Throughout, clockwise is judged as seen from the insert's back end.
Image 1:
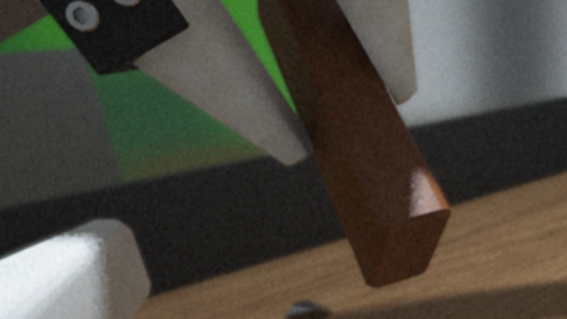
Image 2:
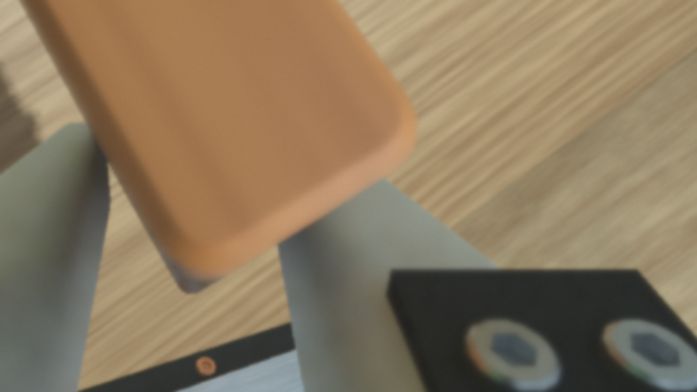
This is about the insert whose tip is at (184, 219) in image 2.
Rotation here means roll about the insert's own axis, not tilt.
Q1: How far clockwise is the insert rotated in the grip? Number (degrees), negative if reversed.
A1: -31
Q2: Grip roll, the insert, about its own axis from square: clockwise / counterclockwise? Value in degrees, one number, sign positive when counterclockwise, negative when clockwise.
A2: 31
